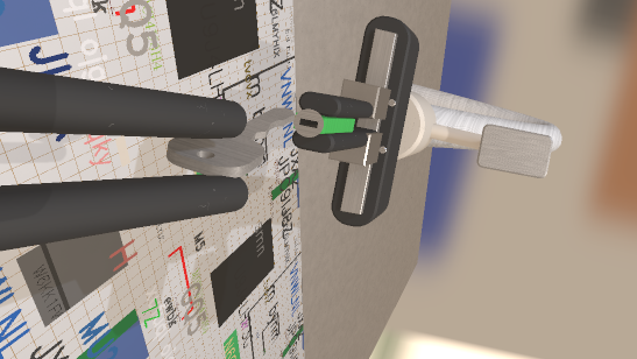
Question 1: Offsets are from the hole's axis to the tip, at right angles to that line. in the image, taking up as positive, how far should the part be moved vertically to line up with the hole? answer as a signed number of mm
-4.4 mm

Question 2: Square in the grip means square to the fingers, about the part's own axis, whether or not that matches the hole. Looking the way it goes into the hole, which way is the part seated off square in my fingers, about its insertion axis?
Clockwise

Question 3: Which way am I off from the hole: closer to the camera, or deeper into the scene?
Closer to the camera.

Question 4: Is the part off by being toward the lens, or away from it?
Toward the lens, 12.1 mm.

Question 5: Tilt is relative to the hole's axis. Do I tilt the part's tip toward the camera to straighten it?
No.

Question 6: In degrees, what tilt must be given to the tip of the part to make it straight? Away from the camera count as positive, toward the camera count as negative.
+3°

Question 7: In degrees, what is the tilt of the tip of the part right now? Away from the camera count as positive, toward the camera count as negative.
-3°

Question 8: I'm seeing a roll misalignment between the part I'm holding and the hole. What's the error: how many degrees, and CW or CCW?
9° CW

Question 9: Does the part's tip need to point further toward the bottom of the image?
Yes
